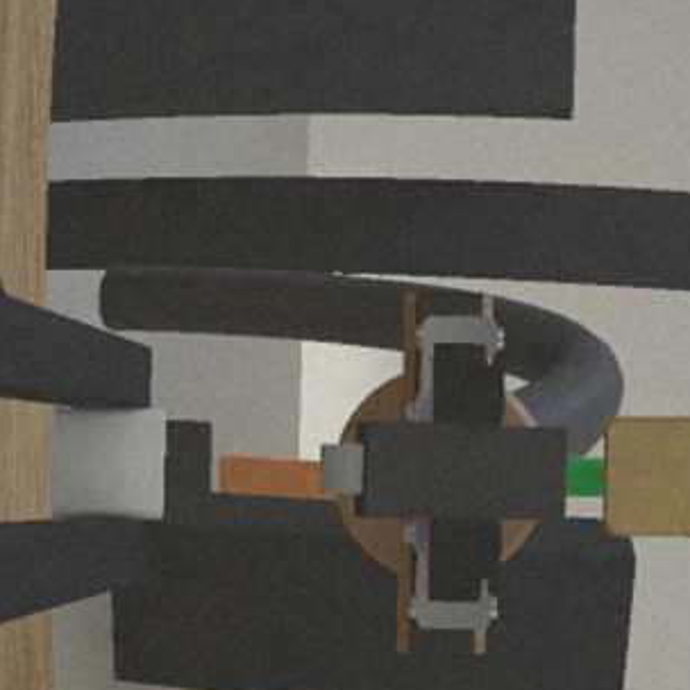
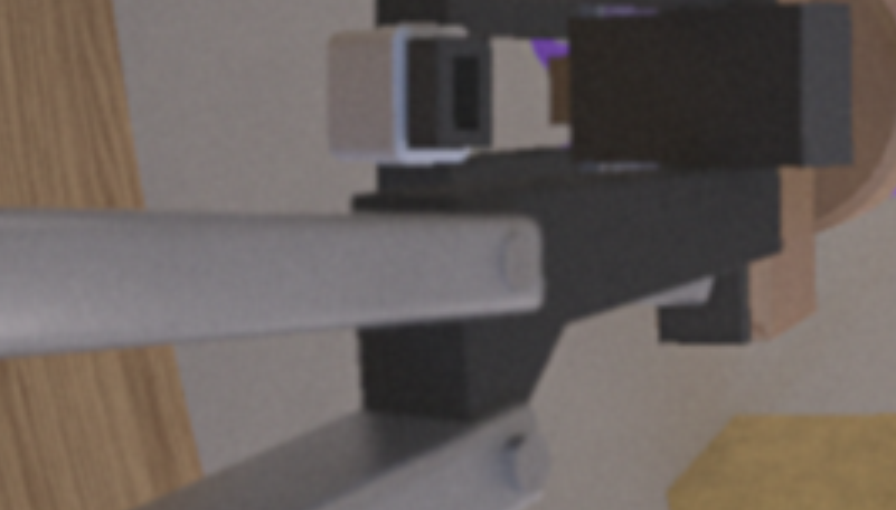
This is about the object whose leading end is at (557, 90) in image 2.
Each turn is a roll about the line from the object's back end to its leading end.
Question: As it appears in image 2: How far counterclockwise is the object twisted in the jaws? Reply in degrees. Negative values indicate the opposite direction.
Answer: 0
